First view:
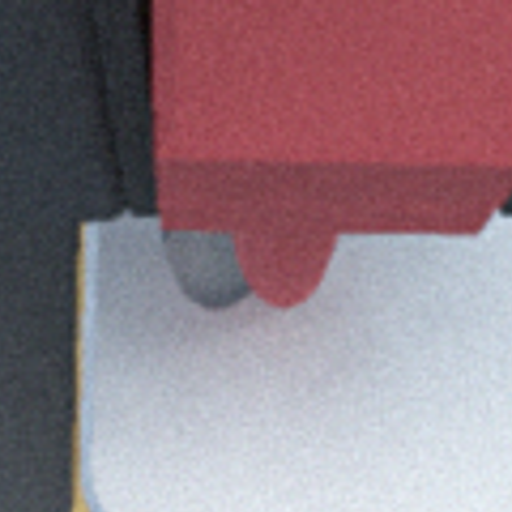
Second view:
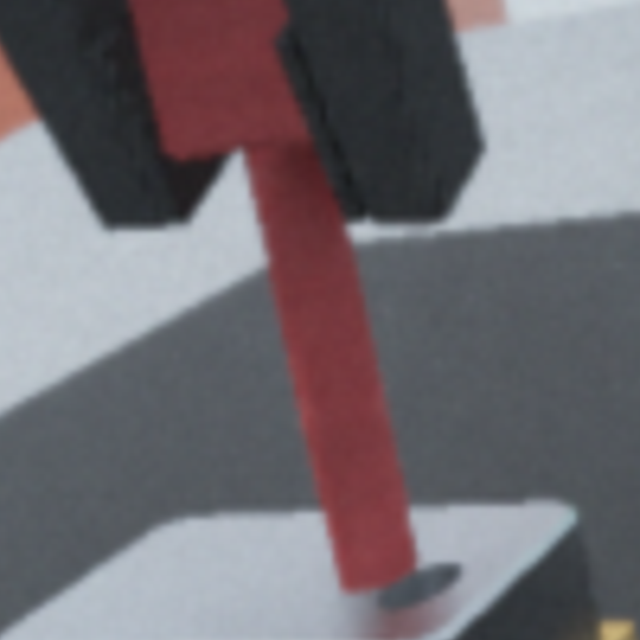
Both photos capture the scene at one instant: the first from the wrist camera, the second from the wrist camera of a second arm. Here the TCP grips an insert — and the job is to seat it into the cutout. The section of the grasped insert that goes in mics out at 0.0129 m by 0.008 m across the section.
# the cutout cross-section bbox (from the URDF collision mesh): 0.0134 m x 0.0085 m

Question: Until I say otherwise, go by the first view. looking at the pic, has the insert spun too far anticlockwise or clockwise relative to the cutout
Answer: anticlockwise
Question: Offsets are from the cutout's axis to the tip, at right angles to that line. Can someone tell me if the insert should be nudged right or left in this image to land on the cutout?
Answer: It should be nudged left.
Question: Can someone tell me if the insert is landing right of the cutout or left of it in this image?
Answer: It's landing right of it.
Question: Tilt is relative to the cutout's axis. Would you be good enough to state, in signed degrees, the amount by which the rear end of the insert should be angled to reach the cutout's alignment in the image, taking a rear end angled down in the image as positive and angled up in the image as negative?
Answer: -4°
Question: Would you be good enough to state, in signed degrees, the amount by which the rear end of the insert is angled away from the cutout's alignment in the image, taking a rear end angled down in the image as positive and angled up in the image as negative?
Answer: +4°
